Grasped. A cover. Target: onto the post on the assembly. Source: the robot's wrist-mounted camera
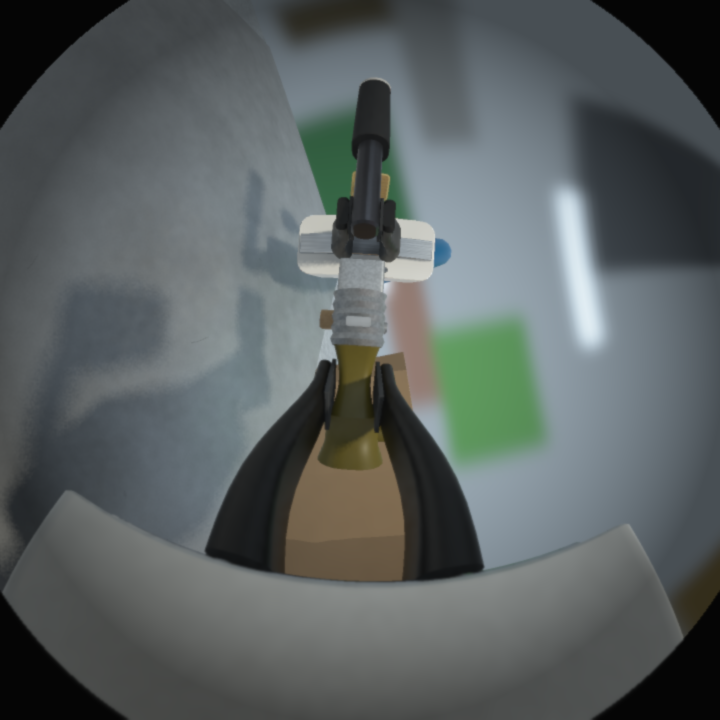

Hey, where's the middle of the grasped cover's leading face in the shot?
(362, 268)

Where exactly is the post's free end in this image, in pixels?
(364, 231)

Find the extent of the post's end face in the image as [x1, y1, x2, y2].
[353, 223, 376, 239]

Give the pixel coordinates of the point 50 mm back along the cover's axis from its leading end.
(355, 375)

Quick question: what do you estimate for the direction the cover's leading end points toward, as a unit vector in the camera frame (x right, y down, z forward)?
[0.06, -1.00, -0.02]

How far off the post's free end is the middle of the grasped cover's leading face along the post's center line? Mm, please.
17.2 mm

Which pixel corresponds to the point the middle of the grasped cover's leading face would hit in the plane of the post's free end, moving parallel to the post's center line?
(364, 236)

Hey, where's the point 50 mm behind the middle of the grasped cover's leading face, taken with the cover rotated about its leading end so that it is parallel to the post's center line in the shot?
(354, 375)

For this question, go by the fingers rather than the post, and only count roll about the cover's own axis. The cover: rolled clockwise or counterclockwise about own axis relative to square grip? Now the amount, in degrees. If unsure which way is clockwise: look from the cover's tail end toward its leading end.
0°

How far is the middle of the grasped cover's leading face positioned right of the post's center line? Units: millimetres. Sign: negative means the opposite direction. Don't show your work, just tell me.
0.0

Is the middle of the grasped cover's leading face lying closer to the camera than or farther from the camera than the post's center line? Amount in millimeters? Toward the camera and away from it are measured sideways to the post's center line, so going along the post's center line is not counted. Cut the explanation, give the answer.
farther, 4.8 mm

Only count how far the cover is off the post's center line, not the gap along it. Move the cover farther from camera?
No

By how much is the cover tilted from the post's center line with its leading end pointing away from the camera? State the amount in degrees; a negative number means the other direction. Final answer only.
0

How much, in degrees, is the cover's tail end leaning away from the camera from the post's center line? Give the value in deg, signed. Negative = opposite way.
0

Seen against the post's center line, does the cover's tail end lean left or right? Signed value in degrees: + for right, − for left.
0

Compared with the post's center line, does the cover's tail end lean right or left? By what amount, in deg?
0°
